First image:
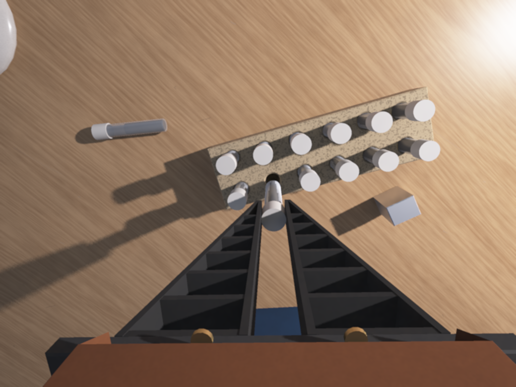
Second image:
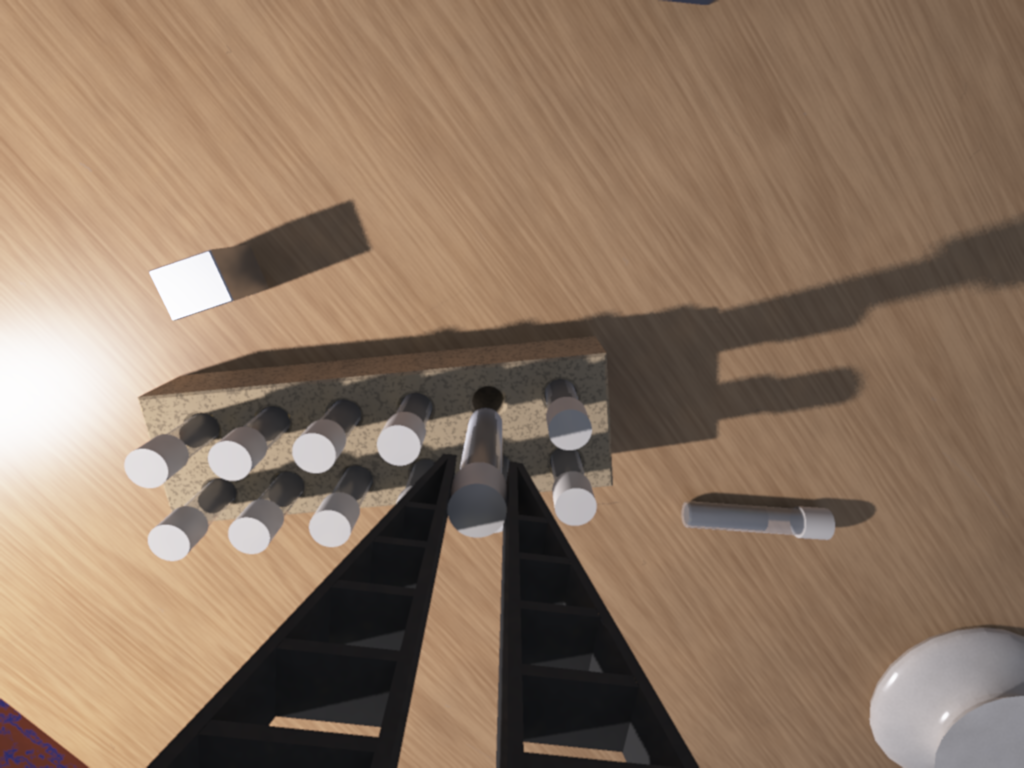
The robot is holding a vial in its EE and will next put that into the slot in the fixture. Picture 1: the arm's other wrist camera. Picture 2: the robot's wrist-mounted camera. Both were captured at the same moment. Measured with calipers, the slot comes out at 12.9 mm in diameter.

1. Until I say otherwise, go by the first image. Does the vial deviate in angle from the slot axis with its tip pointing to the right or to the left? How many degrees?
0°
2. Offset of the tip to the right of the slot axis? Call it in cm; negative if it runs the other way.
0.00
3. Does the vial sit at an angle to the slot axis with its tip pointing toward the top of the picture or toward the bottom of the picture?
up
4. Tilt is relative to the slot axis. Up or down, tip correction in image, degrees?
Down 2°
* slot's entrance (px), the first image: [272, 180]
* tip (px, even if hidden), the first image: [273, 187]
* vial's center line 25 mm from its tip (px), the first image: [273, 197]
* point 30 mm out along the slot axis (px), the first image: [273, 189]
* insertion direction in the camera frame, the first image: [0.04, -0.27, 0.96]
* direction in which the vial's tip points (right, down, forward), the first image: [0.04, -0.30, 0.95]
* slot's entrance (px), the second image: [488, 402]
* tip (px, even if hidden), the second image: [485, 423]
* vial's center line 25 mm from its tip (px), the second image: [483, 448]
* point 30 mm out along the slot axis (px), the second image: [485, 429]
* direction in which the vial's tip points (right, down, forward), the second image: [-0.01, -0.25, 0.97]
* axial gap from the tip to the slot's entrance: 2.40 cm
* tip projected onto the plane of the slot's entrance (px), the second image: [488, 402]
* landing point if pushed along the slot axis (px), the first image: [272, 180]
